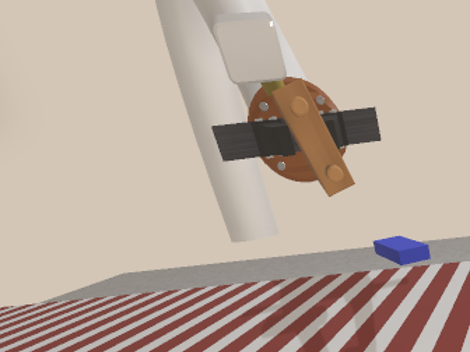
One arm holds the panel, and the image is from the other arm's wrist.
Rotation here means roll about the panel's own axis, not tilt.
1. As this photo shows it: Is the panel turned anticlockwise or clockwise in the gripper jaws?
anticlockwise
